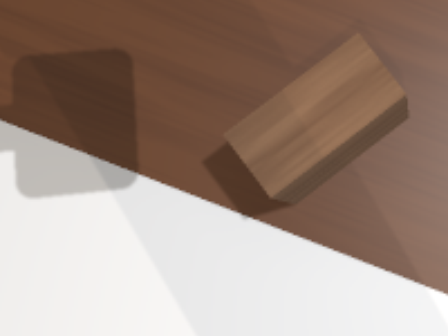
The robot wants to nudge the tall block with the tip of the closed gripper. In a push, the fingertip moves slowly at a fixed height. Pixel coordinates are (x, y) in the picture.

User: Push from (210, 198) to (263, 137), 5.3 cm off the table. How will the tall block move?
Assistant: It slides, and turns clockwise by about 20° (seen from above).
